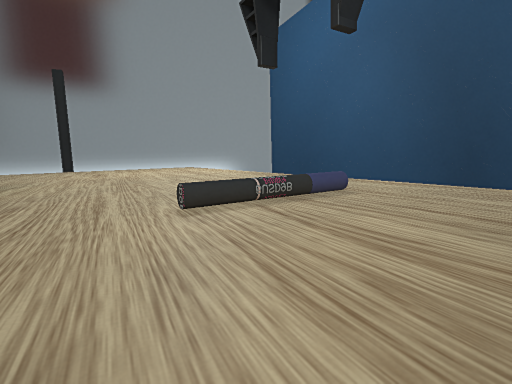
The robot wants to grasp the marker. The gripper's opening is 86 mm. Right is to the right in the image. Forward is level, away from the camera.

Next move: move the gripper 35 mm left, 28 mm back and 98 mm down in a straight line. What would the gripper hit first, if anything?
Nothing
